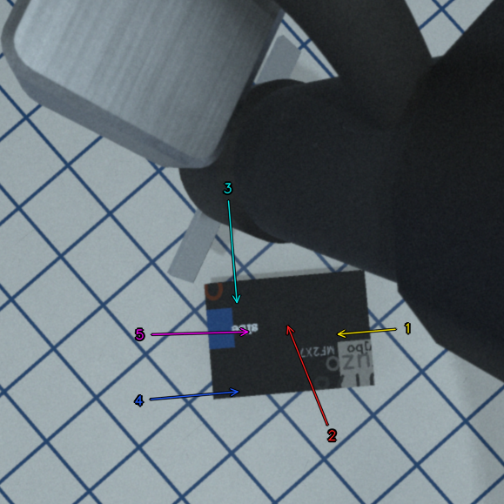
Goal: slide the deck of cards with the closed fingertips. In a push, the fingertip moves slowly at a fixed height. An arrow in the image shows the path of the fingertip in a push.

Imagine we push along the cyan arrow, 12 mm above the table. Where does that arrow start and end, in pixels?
From (228, 200) to (236, 302)

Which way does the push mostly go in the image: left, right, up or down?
down

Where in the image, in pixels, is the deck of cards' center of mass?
(289, 331)

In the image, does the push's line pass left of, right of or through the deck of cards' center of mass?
Left of it

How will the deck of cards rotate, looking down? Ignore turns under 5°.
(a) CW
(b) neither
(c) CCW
c
